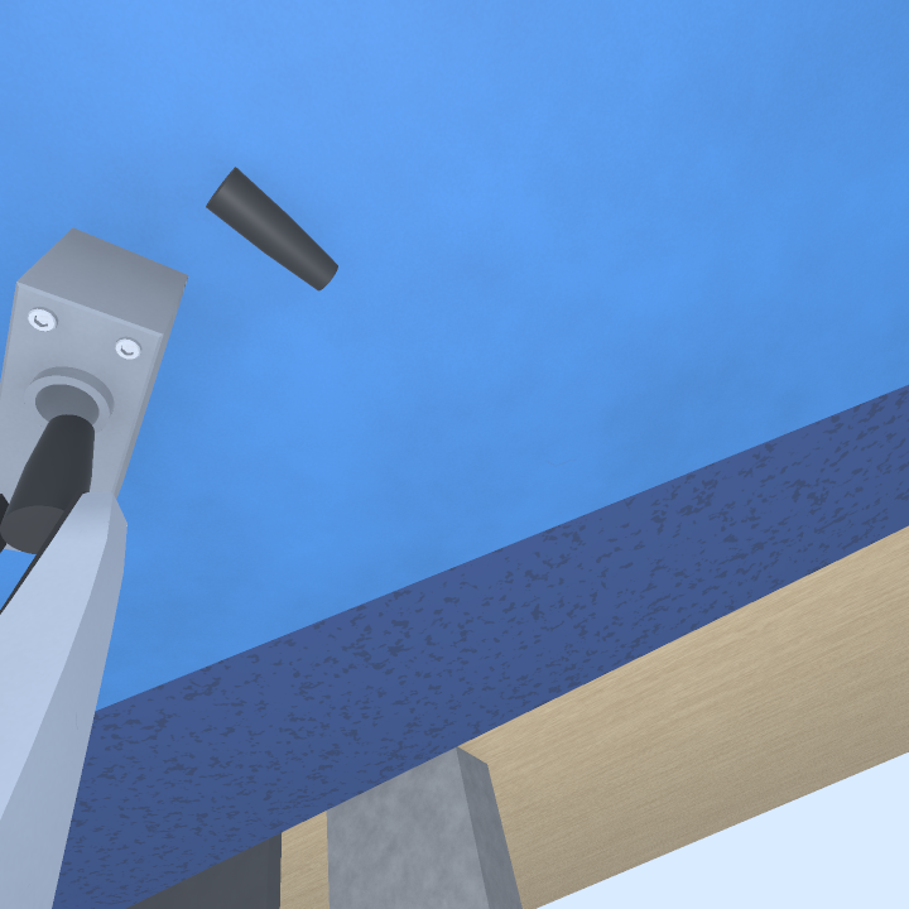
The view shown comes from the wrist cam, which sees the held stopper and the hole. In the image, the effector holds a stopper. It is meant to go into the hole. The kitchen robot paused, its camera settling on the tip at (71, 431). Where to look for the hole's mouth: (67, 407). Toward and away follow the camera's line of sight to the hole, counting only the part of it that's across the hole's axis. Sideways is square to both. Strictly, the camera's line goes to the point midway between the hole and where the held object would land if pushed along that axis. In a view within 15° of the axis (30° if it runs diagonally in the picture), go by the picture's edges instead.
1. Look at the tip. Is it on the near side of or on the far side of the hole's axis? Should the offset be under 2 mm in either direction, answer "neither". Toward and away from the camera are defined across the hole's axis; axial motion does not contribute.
far side
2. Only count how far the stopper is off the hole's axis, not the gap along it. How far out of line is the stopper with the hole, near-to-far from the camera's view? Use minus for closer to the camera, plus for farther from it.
+3 mm
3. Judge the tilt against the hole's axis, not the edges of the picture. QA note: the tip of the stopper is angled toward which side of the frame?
Left
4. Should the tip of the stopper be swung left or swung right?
It should be swung right.
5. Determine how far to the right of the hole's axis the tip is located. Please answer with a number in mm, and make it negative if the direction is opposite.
3
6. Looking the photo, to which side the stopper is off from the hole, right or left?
Right
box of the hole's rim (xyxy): [35, 384, 99, 429]
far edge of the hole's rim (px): (57, 426)
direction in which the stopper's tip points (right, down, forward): [-0.35, -0.60, 0.72]
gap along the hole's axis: 3 mm
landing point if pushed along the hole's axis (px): (75, 423)
